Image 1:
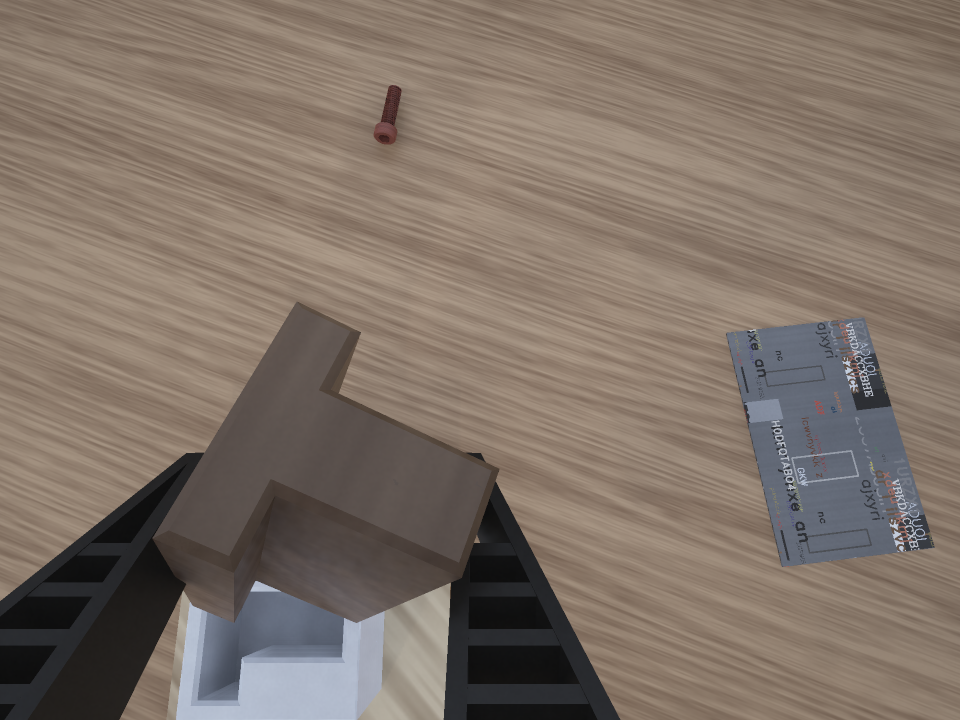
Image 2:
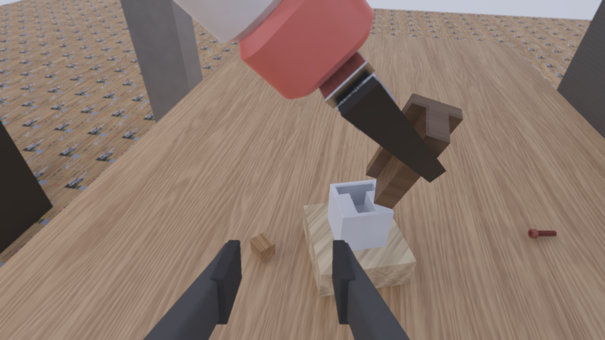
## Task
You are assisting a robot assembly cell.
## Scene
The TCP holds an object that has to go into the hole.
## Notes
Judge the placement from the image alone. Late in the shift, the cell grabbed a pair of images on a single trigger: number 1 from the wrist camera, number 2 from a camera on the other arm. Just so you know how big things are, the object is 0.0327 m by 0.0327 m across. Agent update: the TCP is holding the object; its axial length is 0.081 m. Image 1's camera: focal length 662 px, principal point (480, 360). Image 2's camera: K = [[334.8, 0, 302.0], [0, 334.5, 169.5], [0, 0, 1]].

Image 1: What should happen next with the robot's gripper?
Swing the object's back end 19° left and 8° down in the image, pivoting on its tip. Twist it 21° counterclockwise, as seen from its back end. Move the object 9.3 mm left and 14.0 mm down in the image. Then guide it straight in.
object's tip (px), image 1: (301, 562)
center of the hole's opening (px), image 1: (273, 624)
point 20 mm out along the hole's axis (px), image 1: (245, 633)
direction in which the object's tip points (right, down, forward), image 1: [-0.32, 0.41, 0.86]
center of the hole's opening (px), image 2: (360, 197)
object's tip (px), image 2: (383, 189)
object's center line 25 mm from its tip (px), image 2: (397, 171)
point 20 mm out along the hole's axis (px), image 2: (363, 178)
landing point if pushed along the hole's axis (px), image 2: (380, 203)
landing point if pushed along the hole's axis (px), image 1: (317, 562)

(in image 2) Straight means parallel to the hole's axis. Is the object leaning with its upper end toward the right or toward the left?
Its upper end is leaning toward the right.

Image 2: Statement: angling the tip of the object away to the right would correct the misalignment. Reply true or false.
true

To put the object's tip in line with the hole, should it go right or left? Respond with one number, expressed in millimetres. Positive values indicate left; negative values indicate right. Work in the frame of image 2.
16.7

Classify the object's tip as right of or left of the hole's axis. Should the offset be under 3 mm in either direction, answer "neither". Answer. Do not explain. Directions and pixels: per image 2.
right

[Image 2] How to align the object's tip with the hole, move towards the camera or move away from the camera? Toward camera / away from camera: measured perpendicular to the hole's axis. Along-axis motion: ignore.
away

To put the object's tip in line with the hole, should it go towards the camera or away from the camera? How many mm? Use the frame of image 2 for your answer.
2.3 mm away
